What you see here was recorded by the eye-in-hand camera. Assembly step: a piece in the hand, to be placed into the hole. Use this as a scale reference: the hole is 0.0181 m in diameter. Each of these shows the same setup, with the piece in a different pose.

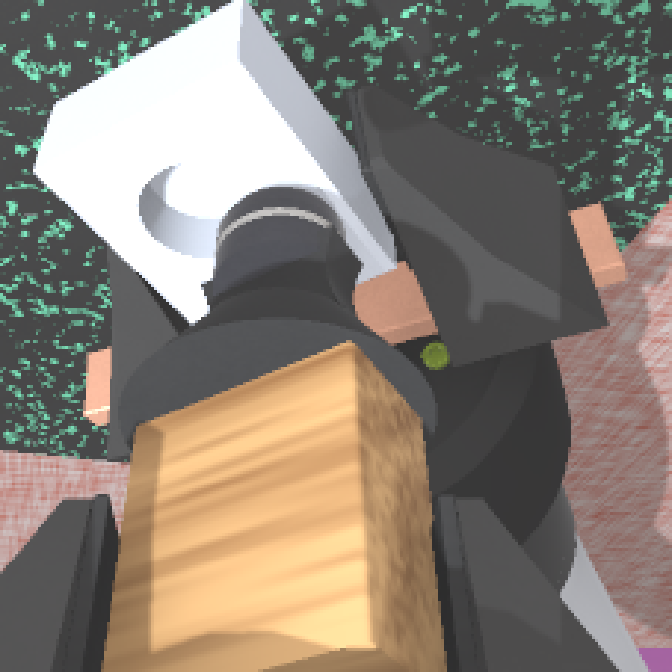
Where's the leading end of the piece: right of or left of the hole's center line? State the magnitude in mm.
11.1 mm right

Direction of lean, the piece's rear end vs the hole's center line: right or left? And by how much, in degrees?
0 degrees
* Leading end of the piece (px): [282, 229]
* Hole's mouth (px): [203, 211]
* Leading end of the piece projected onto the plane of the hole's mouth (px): [282, 216]
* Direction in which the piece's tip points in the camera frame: [-0.02, -0.68, 0.73]

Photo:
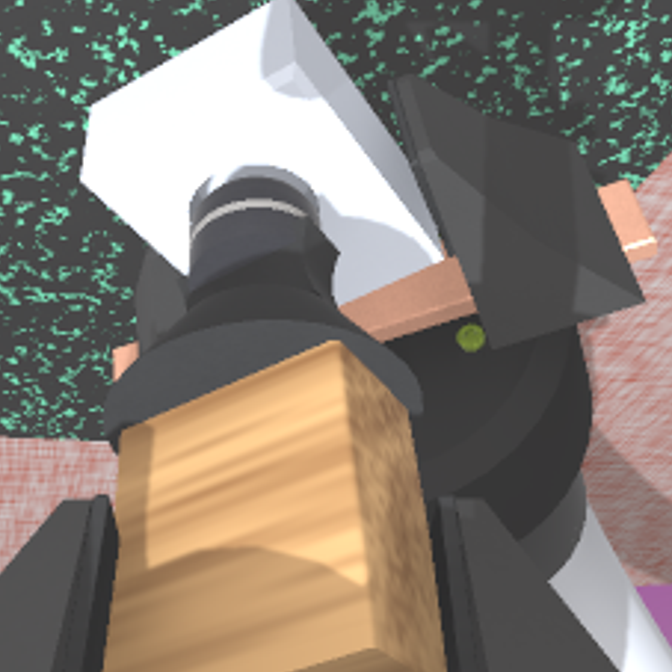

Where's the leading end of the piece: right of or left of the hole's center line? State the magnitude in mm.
0.1 mm right

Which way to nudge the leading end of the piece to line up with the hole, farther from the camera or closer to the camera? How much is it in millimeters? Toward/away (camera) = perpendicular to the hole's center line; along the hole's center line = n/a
0.1 mm farther

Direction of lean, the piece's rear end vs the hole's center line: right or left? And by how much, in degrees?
0 degrees
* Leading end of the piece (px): [255, 218]
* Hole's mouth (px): [254, 213]
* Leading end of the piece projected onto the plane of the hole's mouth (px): [254, 212]
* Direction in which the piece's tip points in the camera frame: [-0.08, -0.71, 0.70]

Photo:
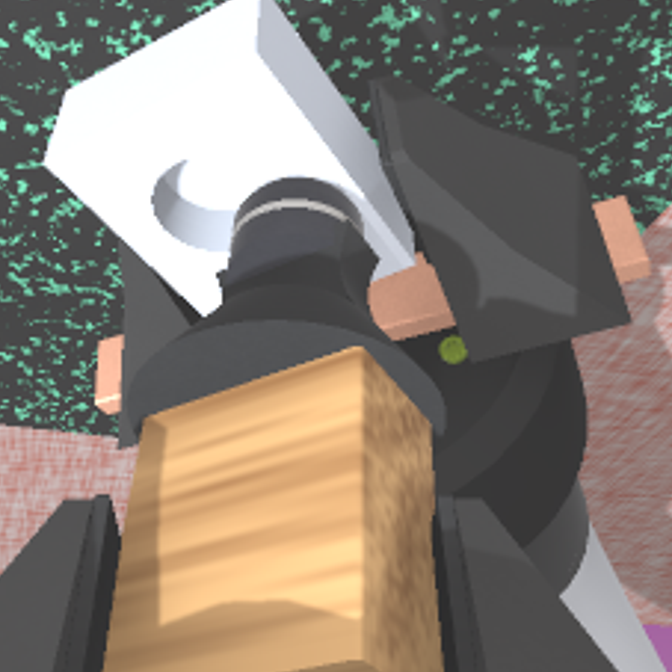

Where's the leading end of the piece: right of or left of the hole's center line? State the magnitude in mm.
11.3 mm right

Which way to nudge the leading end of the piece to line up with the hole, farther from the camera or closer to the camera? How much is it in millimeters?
1.0 mm closer

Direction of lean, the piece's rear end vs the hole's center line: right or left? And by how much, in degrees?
2 degrees left
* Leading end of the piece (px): [299, 218]
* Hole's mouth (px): [218, 206]
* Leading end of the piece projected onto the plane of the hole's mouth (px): [299, 216]
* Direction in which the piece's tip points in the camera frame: [0.03, -0.71, 0.70]

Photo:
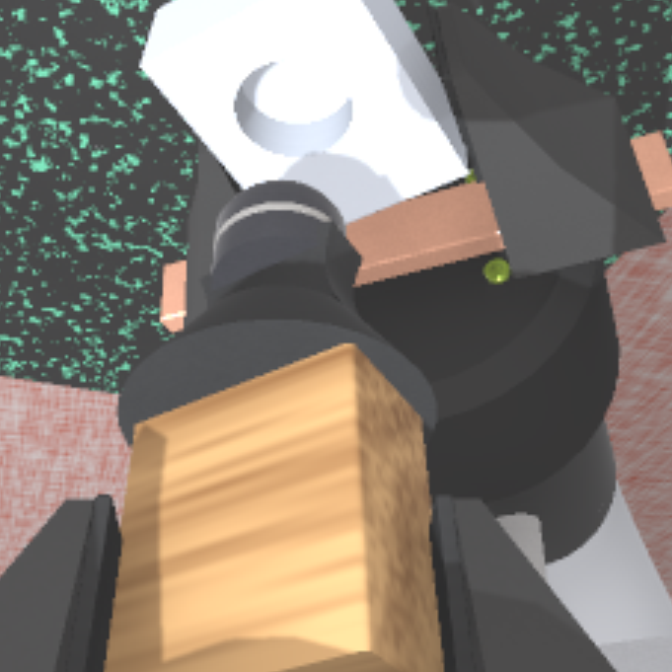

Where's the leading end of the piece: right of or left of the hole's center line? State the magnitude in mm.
0.3 mm left

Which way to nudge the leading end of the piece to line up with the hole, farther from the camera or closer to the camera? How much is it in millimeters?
3.8 mm closer

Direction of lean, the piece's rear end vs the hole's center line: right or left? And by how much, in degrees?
3 degrees right
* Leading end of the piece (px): [281, 222]
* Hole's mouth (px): [293, 110]
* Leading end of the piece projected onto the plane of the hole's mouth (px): [289, 130]
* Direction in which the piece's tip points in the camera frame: [-0.02, -0.70, 0.71]

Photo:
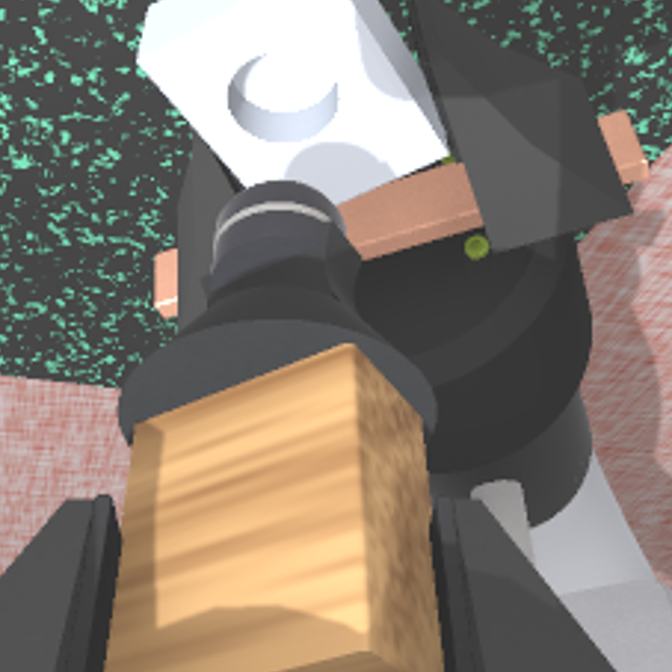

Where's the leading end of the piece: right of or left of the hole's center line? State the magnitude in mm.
0.0 mm

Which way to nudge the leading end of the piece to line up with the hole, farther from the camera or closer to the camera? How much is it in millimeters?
0.0 mm

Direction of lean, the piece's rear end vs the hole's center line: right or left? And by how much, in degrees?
0 degrees
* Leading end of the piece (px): [281, 222]
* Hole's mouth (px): [283, 99]
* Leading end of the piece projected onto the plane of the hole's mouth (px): [283, 99]
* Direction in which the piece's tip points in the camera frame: [-0.02, -0.70, 0.71]

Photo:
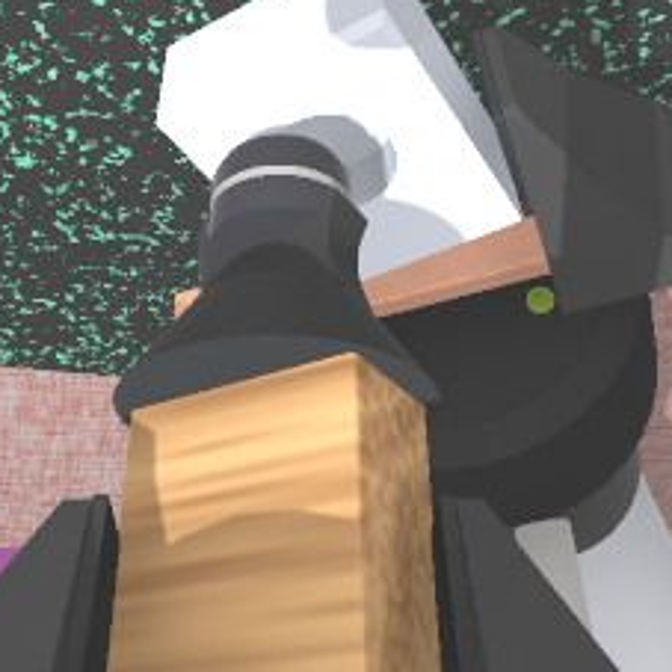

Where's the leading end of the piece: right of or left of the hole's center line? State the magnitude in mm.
6.4 mm left

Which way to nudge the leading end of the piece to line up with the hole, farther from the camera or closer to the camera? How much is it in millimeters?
2.5 mm farther

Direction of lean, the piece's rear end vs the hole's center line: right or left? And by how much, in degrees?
0 degrees
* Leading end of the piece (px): [282, 172]
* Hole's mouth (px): [330, 164]
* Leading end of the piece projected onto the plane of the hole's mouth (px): [282, 151]
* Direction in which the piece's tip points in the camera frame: [-0.01, -0.84, 0.55]

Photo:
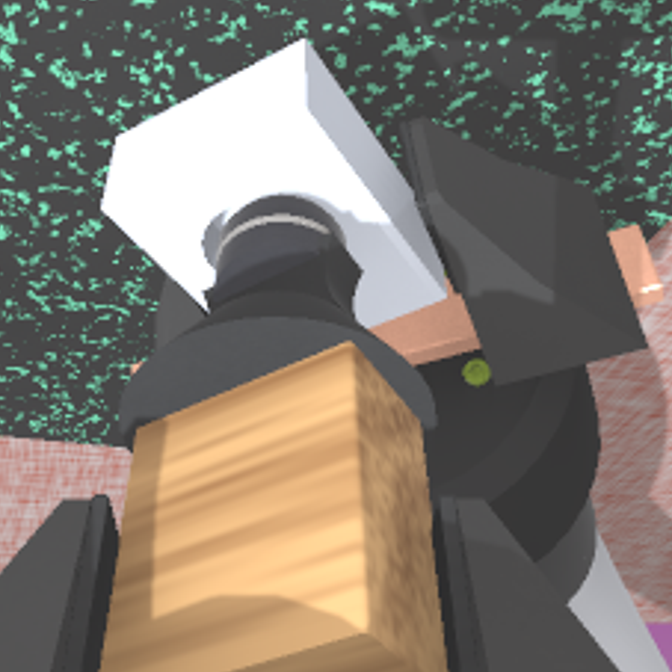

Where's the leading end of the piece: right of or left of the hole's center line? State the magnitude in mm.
2.6 mm right

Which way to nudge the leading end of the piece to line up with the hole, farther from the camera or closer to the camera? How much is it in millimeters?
3.9 mm farther

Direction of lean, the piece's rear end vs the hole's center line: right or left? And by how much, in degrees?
0 degrees
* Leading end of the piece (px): [282, 238]
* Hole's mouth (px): [264, 246]
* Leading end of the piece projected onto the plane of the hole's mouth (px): [282, 227]
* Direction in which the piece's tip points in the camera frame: [-0.01, -0.66, 0.75]

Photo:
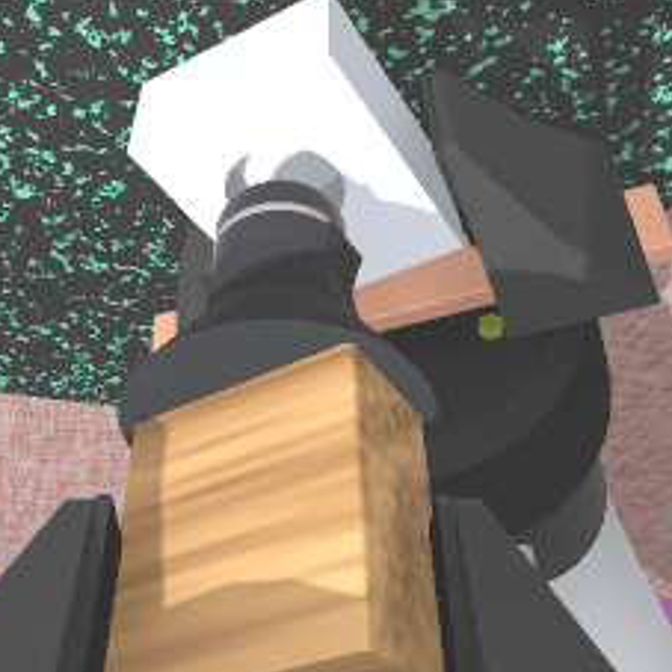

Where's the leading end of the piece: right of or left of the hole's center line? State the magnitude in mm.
0.3 mm left

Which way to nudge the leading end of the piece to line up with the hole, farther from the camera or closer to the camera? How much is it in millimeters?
3.8 mm farther

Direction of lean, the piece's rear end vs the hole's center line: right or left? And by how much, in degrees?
1 degree right
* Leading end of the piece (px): [281, 222]
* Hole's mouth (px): [285, 192]
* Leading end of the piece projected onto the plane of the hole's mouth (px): [283, 173]
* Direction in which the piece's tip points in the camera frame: [-0.02, -0.70, 0.71]
